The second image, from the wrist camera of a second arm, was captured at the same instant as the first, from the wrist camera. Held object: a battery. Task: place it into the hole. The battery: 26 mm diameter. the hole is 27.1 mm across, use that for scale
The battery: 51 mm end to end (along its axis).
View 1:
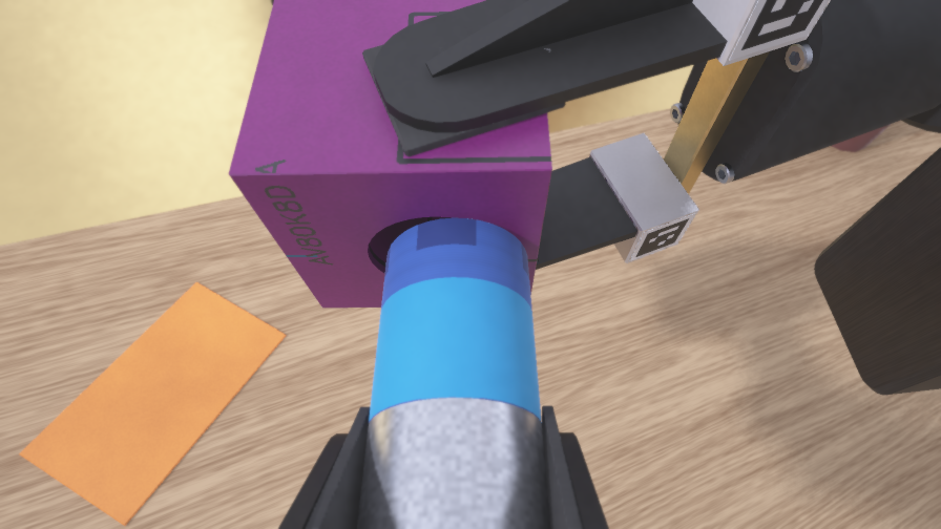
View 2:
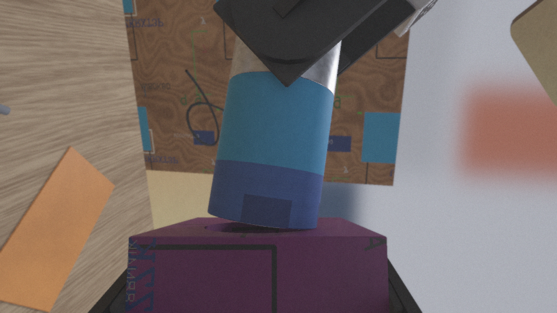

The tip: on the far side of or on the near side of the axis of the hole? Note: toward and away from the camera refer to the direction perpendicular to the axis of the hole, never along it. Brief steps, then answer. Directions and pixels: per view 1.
View 1: tip at (457, 263), hole at (440, 256)
View 2: tip at (262, 219), hole at (260, 226)
Let g be the gap along the axis, d the offset away from view 1's camera, and s the offset to the right in view 1
s ≈ 3.2 mm
In view 1 it looks 1.1 mm out along the axis: 0.87 g + 0.49 d - 0.01 s = 1.1
In view 2 it looks 0.5 mm across the axis (right is positive): -0.99 d - 0.15 s = 0.5
Solving: g = 1.9 mm, d = -1.0 mm
=> near side
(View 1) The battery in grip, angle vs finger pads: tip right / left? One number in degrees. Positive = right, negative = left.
-1
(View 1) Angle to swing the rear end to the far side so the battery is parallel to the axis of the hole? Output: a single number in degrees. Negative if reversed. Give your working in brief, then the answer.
If it were straight, the battery would be seen about 62° from end-on
It's seen about 53° from end-on
Its rear end leans 62 - 53 = 9° to the near side, so its tip points to the far side
=> 9
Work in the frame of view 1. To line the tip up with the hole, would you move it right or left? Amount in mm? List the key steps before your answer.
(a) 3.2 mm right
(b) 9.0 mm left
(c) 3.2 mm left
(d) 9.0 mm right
Tip at (457, 263), hole at (440, 256)
Gap along the axis ≈ 1.8 mm
Pushed straight in, it lands at (457, 254)
Its miss has a component of 17.1 px right
Scale that way ≈ 5.34 px/mm
Offset = 17.1 / 5.34 = 3.2 mm
=> c
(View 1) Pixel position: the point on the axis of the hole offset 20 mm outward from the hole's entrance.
(437, 358)
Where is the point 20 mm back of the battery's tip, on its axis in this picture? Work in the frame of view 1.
(456, 361)
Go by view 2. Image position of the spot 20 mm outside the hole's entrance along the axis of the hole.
(260, 146)
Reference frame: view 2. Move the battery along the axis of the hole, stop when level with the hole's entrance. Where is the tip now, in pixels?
(262, 227)
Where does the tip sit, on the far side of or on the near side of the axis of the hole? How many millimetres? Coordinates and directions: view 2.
3.3 mm to the near side
